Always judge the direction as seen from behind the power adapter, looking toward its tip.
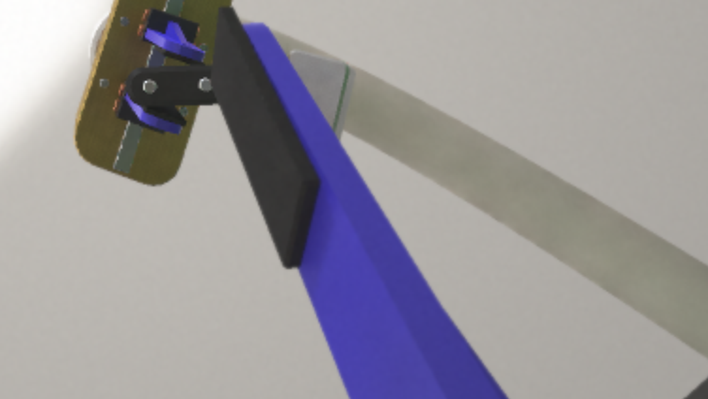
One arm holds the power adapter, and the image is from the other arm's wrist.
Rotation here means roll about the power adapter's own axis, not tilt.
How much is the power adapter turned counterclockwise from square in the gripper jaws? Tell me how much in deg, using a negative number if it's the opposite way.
-22
